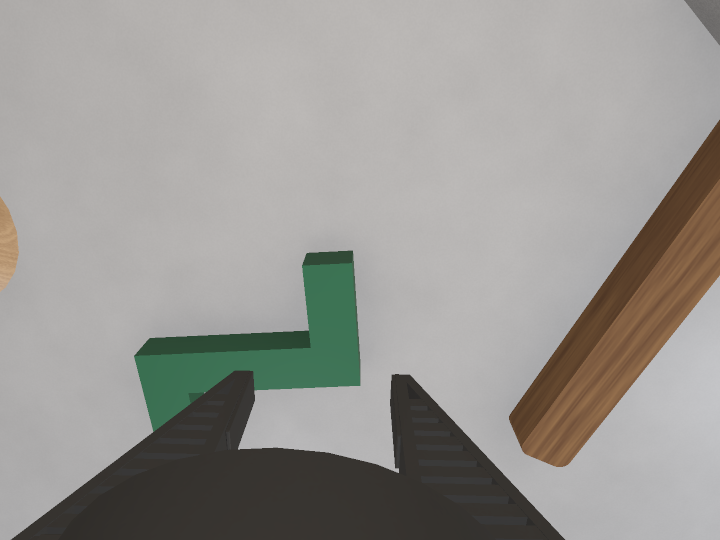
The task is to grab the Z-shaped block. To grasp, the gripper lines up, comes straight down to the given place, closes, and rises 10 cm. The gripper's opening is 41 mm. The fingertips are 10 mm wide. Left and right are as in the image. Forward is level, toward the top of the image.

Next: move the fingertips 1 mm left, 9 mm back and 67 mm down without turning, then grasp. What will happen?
It's held firmly, and lifts cleanly.
